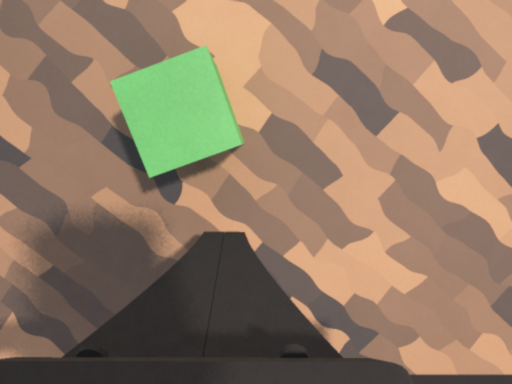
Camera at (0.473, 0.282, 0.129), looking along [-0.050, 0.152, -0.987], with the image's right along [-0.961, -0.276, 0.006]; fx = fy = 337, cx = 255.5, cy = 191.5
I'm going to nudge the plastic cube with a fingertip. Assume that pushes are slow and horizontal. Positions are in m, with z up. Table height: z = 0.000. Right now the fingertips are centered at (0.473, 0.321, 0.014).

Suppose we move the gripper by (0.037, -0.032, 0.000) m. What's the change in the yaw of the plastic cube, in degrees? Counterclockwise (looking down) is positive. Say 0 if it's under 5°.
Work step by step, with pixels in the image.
The push goes from (224, 242) to (142, 123).
In the image, it goes mostly up.
The center of mass is at (186, 116).
The push's line passes left of the center of mass.
Pushing up, left of the center of mass, turns it clockwise.
Answer: -49

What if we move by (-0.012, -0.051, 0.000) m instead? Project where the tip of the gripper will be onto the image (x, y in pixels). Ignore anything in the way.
(298, 109)

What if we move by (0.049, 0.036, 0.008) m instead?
(57, 309)

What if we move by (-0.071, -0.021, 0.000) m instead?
(432, 241)
